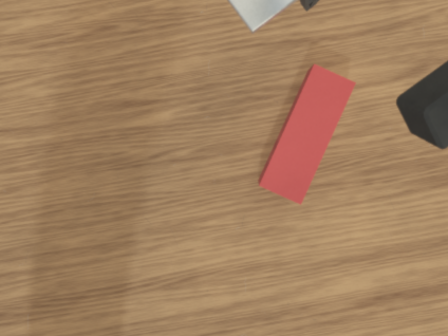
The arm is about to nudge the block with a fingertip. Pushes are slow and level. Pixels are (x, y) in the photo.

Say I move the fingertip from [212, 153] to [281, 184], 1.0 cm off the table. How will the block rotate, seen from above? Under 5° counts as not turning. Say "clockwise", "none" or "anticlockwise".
anticlockwise
